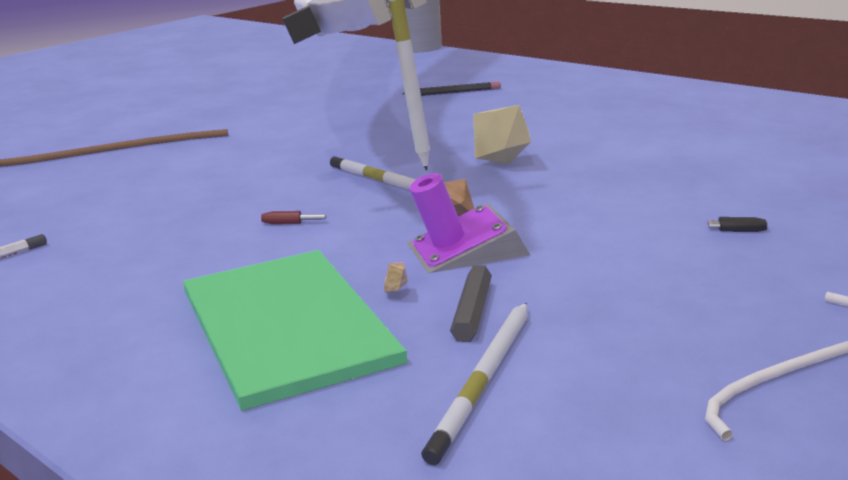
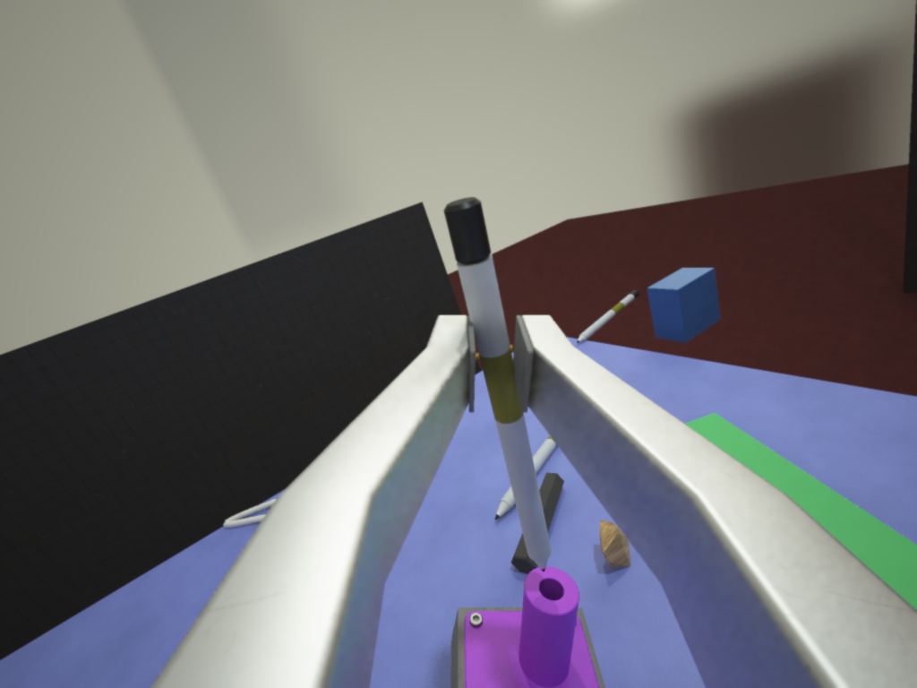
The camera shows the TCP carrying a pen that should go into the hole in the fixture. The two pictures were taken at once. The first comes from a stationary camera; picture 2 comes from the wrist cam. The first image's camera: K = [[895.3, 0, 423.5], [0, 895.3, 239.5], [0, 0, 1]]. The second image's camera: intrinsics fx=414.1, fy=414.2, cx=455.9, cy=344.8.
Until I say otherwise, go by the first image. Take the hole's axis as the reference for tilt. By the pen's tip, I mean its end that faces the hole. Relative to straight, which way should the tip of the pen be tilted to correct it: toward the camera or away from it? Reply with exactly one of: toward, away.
away

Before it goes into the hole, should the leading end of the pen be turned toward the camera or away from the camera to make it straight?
away

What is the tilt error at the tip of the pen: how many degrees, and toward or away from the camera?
9.5° toward the camera

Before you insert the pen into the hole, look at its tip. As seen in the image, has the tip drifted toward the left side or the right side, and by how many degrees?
The left side, 11.9 degrees

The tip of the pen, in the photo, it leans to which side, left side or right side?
left

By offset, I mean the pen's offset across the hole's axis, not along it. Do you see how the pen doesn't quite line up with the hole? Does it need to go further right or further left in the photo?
It needs to go further left.

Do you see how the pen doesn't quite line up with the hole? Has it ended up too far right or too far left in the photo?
It's ended up too far right.

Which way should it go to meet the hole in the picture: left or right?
Left

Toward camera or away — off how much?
1.3 mm toward the camera.

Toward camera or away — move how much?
1.3 mm away from the camera.
